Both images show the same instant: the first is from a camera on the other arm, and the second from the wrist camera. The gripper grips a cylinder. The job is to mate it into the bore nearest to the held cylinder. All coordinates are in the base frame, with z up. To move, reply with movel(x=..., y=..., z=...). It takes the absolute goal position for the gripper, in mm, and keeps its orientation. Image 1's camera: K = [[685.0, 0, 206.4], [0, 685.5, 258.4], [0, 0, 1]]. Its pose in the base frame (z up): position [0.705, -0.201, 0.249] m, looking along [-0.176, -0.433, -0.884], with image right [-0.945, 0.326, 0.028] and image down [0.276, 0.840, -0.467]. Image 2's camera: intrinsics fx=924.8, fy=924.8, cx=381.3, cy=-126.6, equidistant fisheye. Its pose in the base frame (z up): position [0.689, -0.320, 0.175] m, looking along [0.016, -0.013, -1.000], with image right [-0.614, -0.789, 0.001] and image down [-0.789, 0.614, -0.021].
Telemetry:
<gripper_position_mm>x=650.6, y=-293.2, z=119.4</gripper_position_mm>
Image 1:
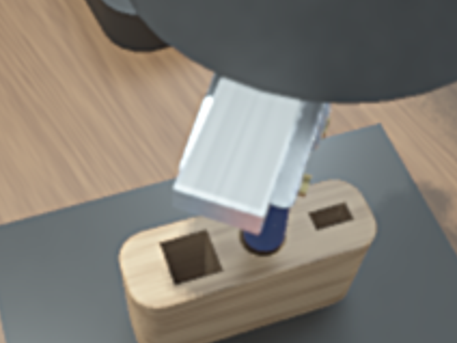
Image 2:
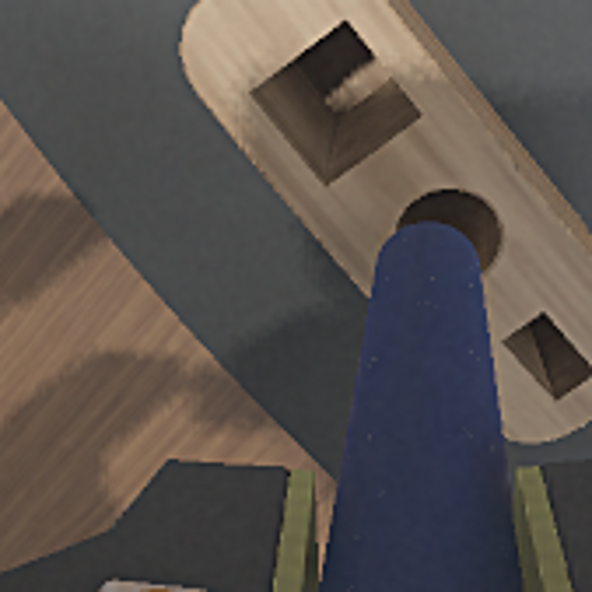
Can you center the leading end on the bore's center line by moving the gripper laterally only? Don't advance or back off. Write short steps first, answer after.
Now at x=650.6, y=-293.2, z=119.4
Move by x=-1.3, y=-3.0, z=0.0
x: 650.6 - 1.3 = 649.3
y: -293.2 - 3.0 = -296.2
z: 119.4 + 0.0 = 119.4
Answer: movel(x=649.3, y=-296.2, z=119.4)
